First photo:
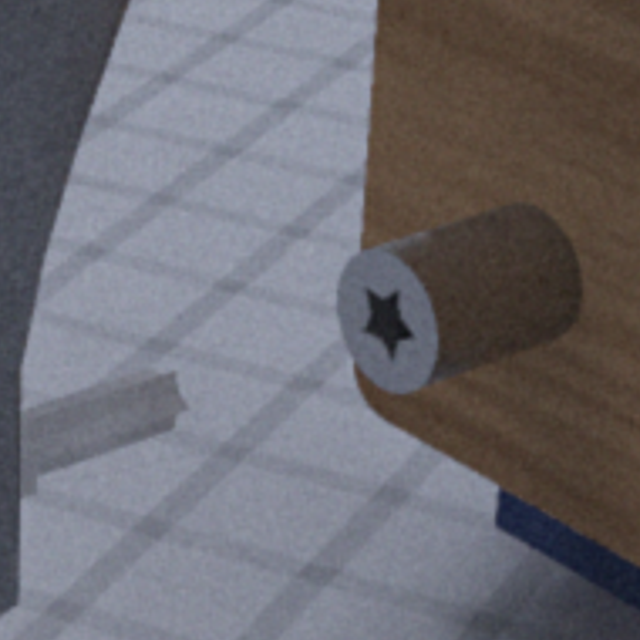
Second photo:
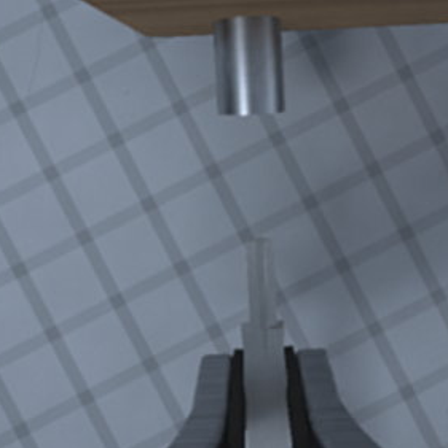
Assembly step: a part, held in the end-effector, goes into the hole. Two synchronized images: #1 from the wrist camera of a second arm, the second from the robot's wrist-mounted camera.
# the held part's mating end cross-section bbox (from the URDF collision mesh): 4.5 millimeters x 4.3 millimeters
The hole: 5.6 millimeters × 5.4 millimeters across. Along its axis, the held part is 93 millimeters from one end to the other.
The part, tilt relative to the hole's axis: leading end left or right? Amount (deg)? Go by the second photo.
0 degrees

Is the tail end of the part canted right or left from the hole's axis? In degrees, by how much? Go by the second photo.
0 degrees
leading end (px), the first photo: (168, 395)
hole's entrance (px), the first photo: (386, 321)
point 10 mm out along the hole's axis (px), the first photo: (279, 357)
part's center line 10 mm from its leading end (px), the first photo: (49, 436)
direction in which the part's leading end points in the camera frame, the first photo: [0.75, -0.28, 0.59]
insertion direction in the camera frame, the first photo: [0.75, -0.28, 0.59]
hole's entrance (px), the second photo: (251, 113)
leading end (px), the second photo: (258, 239)
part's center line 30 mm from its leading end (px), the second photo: (267, 429)
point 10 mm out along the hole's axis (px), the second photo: (254, 177)
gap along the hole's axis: 19.9 mm
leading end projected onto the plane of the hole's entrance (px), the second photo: (251, 113)
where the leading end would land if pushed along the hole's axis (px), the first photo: (386, 321)
